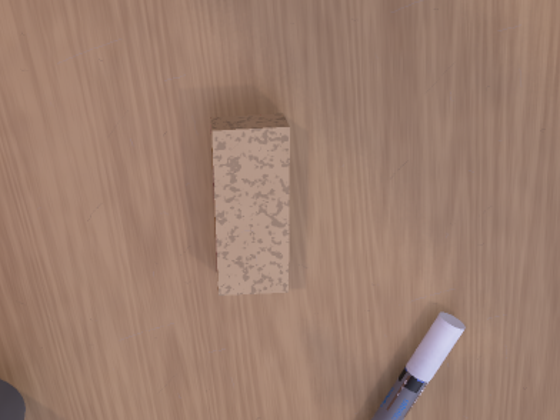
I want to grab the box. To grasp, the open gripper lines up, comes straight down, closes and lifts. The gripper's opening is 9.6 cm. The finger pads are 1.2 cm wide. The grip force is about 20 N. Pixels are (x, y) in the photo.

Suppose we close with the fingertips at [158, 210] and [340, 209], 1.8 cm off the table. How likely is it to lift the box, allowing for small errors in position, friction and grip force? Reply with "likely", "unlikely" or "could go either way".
likely
